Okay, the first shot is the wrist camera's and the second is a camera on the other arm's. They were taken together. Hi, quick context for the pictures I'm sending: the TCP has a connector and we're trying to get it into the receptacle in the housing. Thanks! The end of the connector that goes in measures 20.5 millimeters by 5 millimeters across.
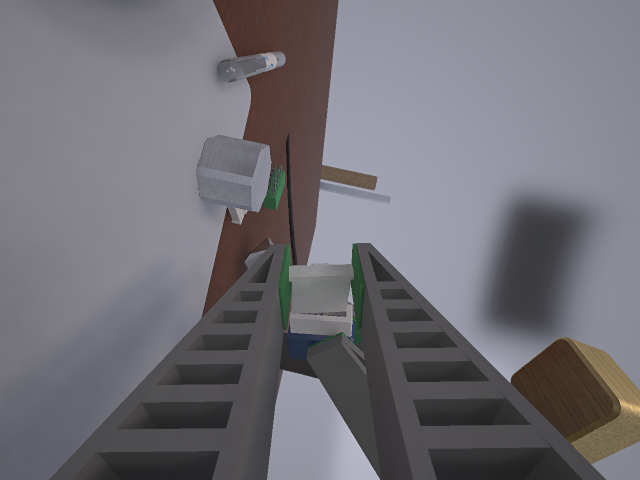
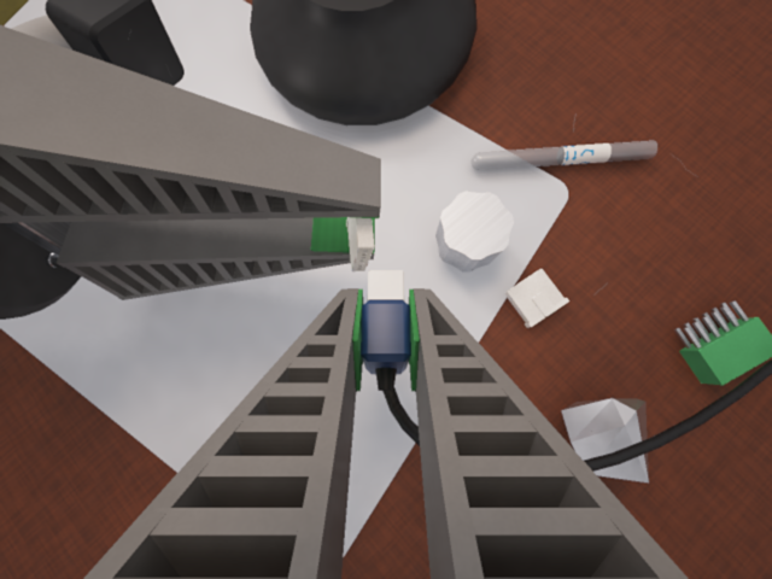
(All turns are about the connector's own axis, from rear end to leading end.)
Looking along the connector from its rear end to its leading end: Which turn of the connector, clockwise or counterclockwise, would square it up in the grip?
clockwise
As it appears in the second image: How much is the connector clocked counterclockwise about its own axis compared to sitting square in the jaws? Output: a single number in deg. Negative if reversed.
-5
